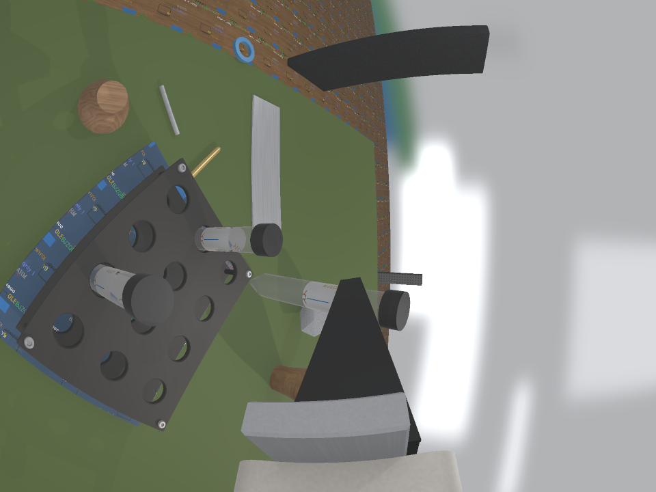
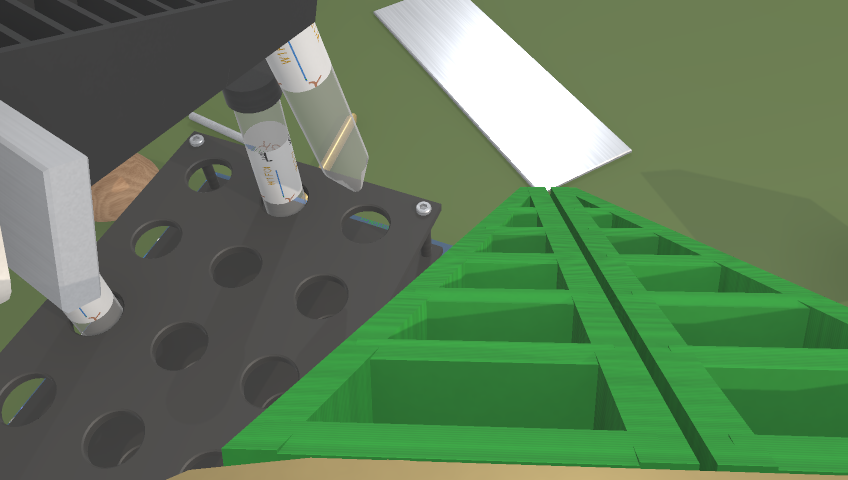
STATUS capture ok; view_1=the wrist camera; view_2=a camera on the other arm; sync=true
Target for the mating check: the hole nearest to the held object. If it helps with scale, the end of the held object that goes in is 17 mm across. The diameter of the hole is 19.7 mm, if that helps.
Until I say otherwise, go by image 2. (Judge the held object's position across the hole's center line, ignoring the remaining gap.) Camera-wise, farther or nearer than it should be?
Nearer
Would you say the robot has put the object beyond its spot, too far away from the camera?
No
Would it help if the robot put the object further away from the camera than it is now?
Yes
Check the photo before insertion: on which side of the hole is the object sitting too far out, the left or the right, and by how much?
The left, 0.9 mm
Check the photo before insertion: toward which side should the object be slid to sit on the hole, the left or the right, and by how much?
The right, 0.9 mm
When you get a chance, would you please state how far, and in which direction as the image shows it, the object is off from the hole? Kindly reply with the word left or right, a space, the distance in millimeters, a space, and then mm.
left 0.9 mm
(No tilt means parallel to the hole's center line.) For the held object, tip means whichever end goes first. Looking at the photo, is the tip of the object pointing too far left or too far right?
It's pointing too far right.
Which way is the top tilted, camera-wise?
Toward the camera.
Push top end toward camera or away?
away
